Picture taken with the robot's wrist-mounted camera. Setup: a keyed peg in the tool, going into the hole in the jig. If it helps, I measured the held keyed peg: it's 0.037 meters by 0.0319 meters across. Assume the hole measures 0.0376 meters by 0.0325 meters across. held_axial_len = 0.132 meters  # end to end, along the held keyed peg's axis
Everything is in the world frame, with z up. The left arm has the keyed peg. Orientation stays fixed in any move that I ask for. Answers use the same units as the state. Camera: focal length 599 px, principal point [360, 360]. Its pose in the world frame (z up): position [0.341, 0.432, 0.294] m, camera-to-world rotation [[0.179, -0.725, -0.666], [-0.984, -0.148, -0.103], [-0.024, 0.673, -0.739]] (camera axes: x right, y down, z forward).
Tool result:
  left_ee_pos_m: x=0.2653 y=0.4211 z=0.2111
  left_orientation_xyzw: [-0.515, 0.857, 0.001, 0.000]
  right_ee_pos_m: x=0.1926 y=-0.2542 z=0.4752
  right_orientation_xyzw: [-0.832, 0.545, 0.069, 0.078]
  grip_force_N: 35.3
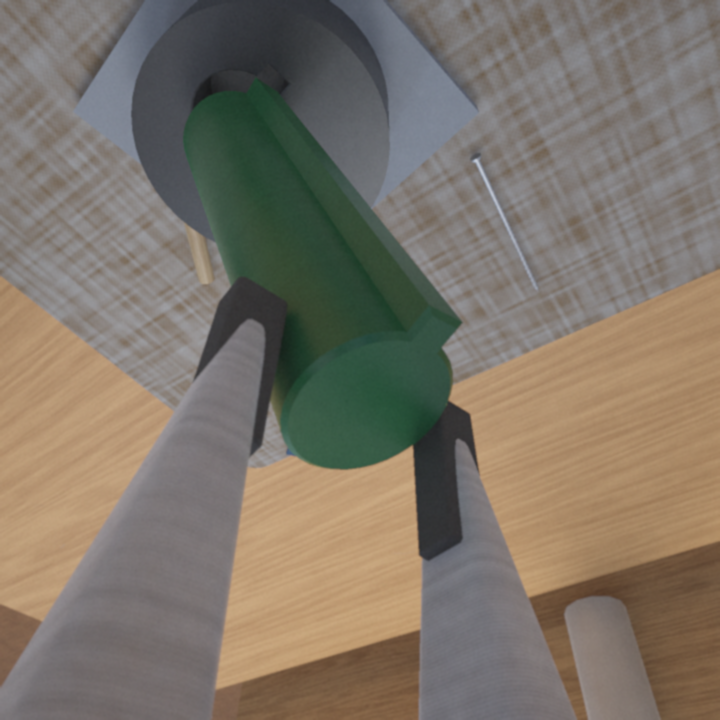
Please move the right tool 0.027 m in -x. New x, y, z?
x=0.1656 y=-0.2542 z=0.4752
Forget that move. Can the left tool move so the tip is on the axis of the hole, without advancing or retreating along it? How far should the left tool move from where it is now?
x=0.0012 y=0.0003 z=0.0000
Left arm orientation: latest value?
[-0.515, 0.857, 0.001, 0.000]
